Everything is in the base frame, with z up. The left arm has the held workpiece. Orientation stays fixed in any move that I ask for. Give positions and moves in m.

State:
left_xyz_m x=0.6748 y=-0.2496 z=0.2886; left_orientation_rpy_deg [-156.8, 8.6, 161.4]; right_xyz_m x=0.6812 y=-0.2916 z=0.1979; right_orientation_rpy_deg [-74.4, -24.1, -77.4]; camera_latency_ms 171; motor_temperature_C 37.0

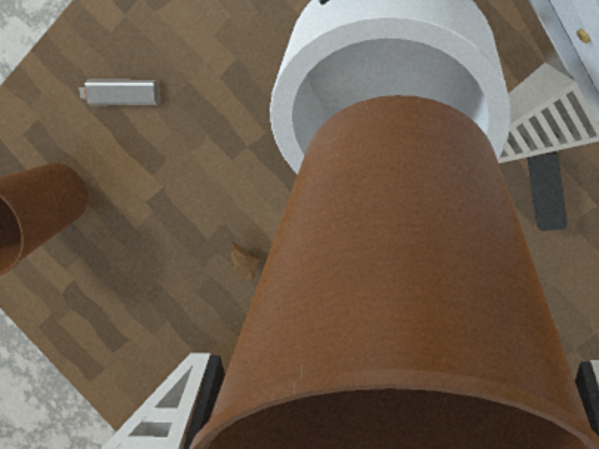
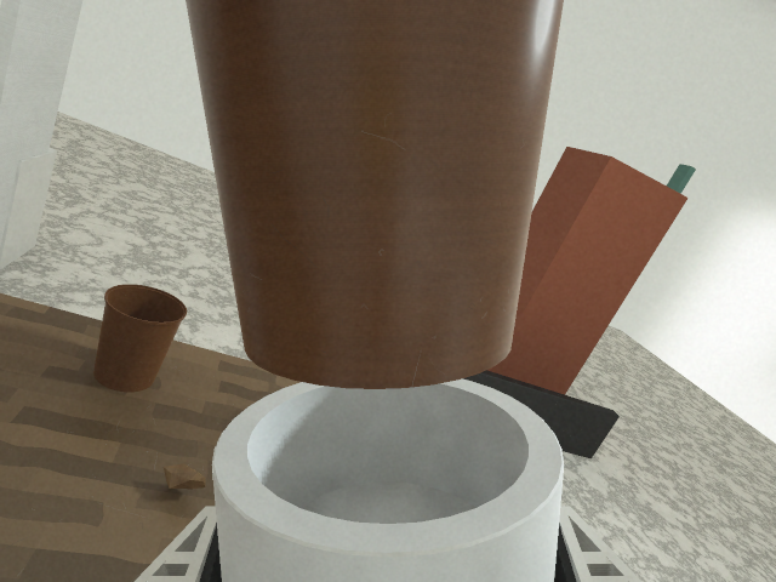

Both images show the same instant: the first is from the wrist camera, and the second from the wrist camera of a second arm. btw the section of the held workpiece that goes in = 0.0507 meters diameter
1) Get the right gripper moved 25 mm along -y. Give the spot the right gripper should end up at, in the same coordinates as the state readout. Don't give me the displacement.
x=0.6812 y=-0.3166 z=0.1979
